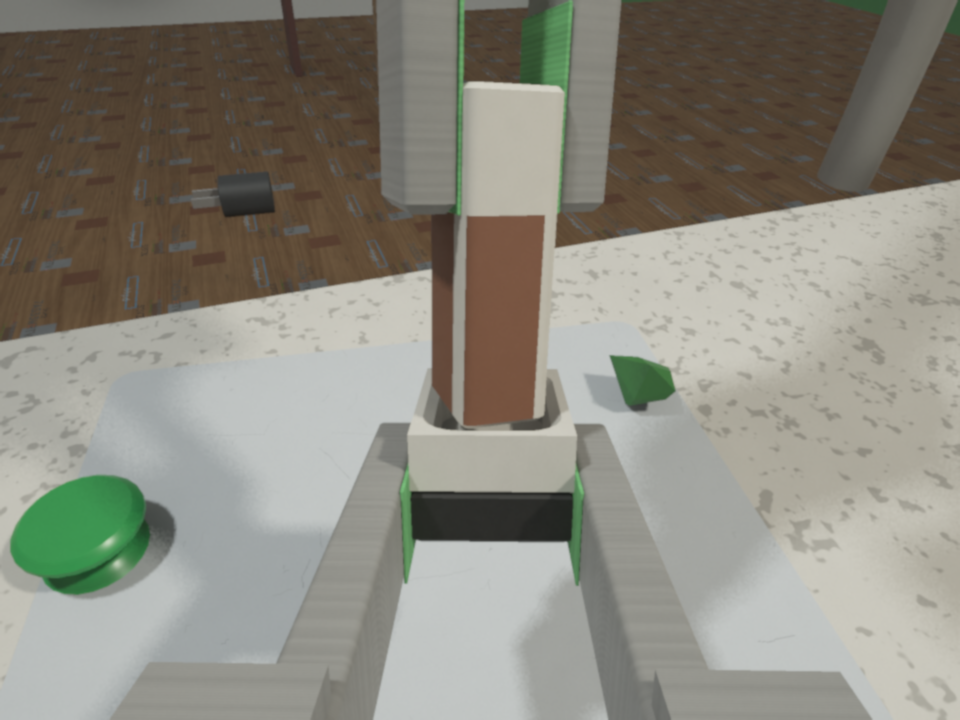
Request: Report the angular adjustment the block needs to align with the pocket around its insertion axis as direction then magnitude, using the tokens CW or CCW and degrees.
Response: CW 20

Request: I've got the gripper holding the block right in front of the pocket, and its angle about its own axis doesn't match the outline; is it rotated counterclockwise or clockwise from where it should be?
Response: It's rotated 20° counterclockwise from where it should be.

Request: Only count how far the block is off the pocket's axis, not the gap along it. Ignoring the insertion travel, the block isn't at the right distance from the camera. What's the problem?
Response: It's too close to the camera.

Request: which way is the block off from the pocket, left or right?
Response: left

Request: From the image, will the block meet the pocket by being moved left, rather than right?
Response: No
